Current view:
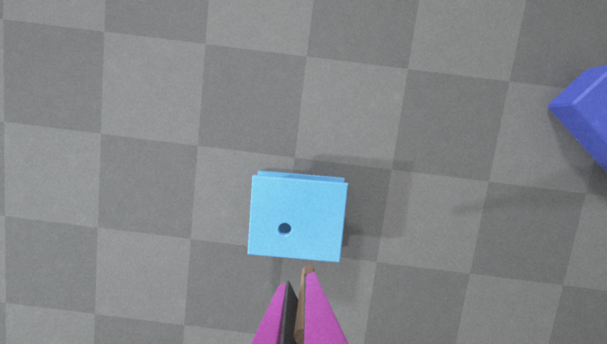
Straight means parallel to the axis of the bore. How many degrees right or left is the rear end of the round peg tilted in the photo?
2.1° left.
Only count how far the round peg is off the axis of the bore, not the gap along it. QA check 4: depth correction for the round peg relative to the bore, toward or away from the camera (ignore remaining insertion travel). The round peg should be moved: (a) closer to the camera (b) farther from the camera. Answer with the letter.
a
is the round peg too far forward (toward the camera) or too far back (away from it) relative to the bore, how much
too far back, 8 mm
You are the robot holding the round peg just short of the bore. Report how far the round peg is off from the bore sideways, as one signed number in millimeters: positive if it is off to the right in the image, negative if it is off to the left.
+10 mm
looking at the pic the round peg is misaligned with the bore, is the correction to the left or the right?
to the left
